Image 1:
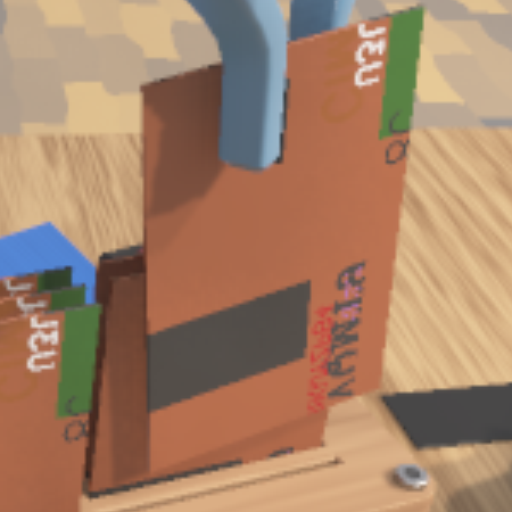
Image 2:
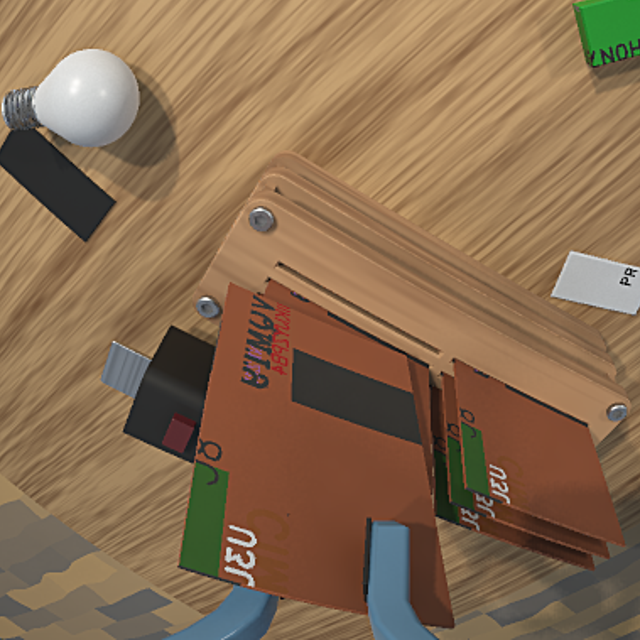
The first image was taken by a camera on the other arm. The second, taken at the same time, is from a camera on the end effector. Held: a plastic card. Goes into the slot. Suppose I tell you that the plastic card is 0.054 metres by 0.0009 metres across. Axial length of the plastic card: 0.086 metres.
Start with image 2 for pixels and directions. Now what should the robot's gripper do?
Tilt the plastic card's tail end 7° to the left and 3° nearer to the camera, pivoting on its leading end. Turn it 2° clockwise, as seen from its tail end. Move the plastic card 10.8 mm to the right and 1.2 mm further from the camera. Then guide it straight in.

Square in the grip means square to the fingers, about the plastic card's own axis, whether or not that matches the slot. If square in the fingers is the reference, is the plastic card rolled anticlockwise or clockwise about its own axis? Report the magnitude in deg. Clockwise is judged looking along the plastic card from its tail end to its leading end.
Clockwise, 31°
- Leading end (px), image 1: [266, 428]
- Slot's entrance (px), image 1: [222, 486]
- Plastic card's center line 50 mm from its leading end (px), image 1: [277, 224]
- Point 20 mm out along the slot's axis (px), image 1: [236, 409]
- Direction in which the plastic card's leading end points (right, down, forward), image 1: [0.10, 0.80, 0.60]
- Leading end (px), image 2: [320, 322]
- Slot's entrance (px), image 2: [361, 312]
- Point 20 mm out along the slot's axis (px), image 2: [356, 353]
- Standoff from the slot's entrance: 10.2 mm
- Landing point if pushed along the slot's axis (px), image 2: [324, 302]
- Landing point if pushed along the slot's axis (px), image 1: [259, 466]

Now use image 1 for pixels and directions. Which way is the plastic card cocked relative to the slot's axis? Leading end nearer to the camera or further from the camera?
Further

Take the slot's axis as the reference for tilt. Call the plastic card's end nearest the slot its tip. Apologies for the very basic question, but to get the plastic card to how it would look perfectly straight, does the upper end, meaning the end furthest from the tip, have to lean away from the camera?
Yes

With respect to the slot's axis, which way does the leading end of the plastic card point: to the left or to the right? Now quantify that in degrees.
Right, 6°

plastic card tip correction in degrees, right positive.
-6
